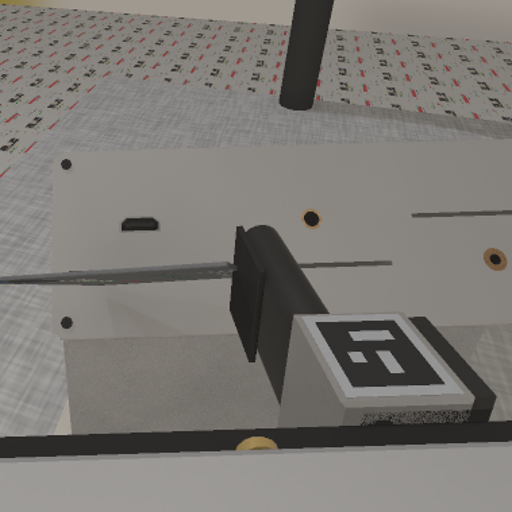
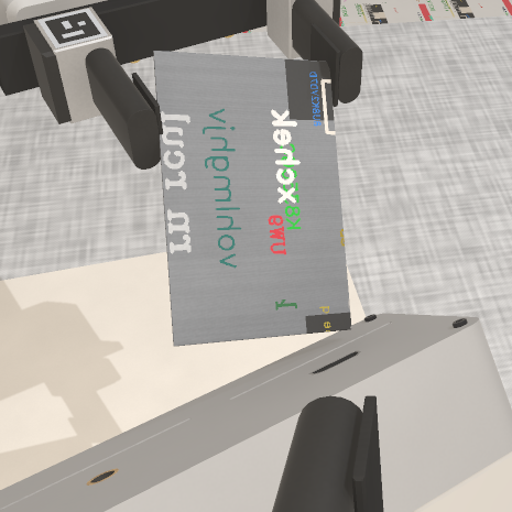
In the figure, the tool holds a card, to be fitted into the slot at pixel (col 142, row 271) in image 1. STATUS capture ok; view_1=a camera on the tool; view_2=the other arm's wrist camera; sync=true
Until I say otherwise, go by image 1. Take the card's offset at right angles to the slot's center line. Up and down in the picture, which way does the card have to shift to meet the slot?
Up
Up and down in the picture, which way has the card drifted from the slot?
Down
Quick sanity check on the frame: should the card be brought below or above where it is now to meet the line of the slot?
Above
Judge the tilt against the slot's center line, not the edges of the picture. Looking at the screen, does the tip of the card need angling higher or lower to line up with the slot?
Lower
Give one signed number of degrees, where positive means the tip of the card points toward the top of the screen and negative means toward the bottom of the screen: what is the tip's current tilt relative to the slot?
5
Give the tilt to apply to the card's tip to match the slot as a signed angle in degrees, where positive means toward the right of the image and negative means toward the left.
-19°
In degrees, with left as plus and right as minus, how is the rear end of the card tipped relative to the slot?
+19°
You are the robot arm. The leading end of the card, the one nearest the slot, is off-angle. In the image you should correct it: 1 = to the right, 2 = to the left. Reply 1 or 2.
2
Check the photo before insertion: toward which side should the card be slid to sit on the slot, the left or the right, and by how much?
The left, 9.8 mm
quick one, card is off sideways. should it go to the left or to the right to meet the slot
to the left
